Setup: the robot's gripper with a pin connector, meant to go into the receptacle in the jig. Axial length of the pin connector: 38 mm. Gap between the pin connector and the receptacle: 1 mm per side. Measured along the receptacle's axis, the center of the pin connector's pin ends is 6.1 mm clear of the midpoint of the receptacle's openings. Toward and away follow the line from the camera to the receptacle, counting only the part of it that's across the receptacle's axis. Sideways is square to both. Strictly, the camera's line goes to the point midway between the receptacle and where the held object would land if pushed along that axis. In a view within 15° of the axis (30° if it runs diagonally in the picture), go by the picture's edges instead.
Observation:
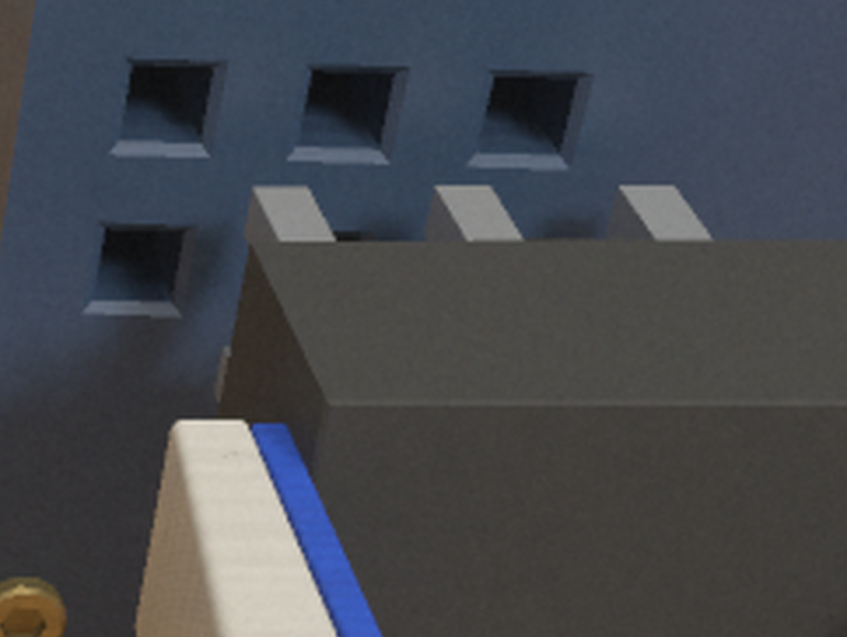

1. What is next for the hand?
Tilt the pin connector's tail end 4.0° to the near side, pivoting on its leading end. Shift the pin connector 3.7 mm left and 7.1 mm to the near side. Then guide it straight in.
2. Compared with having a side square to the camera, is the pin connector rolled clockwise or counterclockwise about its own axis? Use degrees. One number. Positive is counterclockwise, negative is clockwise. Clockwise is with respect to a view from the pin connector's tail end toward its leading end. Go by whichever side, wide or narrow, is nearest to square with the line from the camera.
-35.0
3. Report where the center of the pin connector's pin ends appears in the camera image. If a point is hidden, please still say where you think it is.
[438, 291]
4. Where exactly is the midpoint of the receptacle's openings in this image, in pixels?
[330, 196]
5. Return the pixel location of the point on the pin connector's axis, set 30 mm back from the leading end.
[566, 518]
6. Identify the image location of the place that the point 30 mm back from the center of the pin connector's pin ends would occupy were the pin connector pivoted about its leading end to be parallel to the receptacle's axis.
[538, 498]
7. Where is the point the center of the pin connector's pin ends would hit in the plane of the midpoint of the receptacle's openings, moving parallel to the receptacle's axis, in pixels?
[420, 254]
